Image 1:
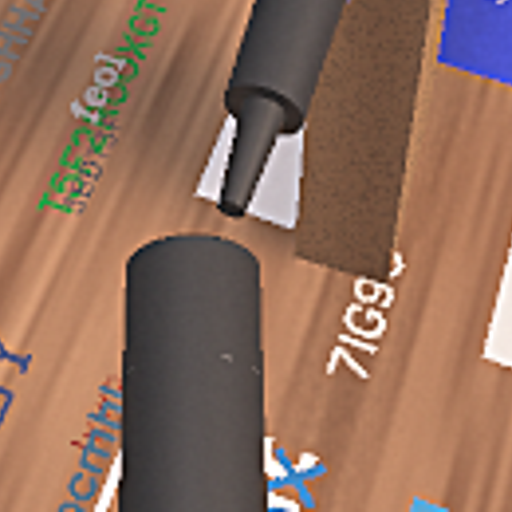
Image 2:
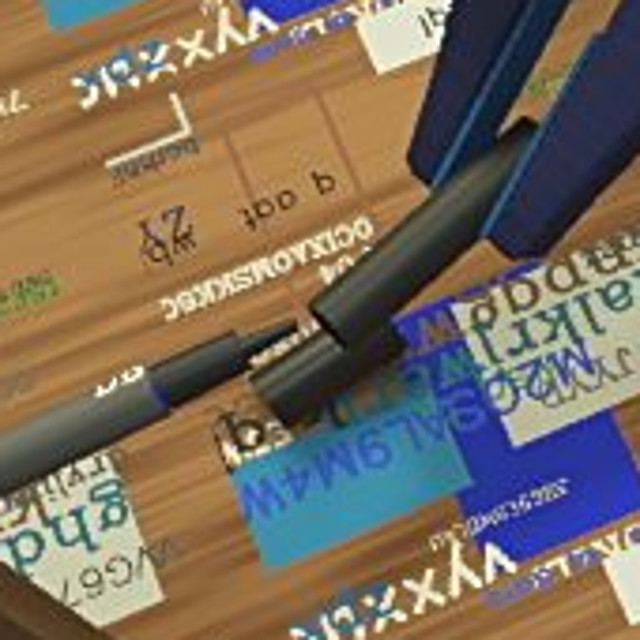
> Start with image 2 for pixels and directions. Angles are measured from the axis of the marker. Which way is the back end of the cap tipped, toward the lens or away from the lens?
Away from the lens
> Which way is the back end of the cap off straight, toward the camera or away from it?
Away from the camera, by 9.4°.
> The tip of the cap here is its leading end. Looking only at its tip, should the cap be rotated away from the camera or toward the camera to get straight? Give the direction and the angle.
Away from the camera, 9.4°
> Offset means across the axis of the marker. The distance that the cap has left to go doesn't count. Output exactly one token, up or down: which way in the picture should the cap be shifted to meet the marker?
up
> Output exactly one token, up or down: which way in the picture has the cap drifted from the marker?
down
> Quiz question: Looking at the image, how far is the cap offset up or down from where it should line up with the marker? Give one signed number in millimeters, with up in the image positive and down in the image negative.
-3.0 mm
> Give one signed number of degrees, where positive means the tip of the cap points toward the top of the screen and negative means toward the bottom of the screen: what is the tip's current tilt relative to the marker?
-15.5
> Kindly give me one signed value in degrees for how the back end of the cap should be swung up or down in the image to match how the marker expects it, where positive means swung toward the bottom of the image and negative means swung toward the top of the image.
+15.5°
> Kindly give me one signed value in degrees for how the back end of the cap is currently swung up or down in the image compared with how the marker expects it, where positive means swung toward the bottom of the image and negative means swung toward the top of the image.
-15.5°
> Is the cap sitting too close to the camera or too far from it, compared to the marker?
Too far
